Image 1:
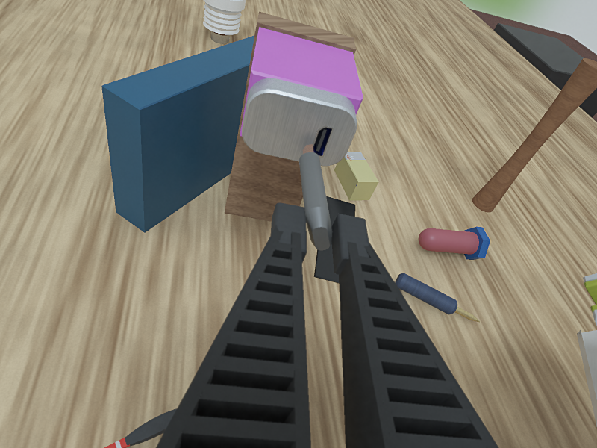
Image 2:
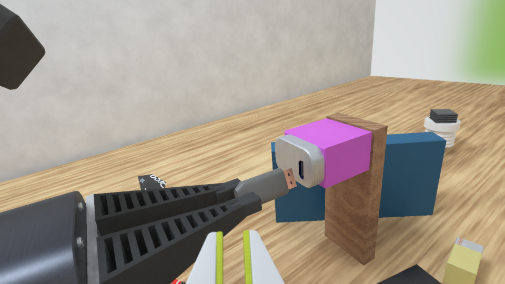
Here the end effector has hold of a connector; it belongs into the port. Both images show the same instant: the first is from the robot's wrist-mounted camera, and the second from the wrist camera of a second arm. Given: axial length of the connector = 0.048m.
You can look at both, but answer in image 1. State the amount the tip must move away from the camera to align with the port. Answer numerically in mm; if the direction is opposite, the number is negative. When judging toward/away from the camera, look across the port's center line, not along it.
-5
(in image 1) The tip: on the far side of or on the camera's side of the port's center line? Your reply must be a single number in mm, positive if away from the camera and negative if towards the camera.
+5
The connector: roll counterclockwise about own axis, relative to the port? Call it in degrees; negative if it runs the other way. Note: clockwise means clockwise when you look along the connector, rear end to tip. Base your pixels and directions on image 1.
+25
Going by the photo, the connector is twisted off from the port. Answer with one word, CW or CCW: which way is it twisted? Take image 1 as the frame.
CCW
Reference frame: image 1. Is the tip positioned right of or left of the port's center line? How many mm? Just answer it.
left, 5 mm
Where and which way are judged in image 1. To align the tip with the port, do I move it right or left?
right
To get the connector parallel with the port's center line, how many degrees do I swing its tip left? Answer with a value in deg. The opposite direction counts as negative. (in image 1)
-4
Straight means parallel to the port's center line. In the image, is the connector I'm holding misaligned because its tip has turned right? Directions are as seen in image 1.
No
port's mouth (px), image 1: (321,141)
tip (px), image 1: (309,158)
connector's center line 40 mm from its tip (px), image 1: (318,223)
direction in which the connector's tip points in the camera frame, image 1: [-0.06, -0.71, 0.70]
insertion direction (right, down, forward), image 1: [0.00, -0.72, 0.69]
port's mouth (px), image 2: (301,169)
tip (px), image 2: (292,177)
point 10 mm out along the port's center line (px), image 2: (290,173)
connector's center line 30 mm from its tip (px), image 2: (259,190)
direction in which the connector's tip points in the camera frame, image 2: [0.84, -0.24, 0.49]
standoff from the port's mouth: 5 mm
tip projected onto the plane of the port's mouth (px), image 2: (298,174)
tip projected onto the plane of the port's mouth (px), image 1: (309,151)
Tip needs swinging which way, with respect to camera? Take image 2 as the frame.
Toward the camera.
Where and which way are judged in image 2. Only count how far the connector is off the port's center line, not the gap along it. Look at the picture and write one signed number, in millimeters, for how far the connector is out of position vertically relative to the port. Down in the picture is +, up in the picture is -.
+3 mm
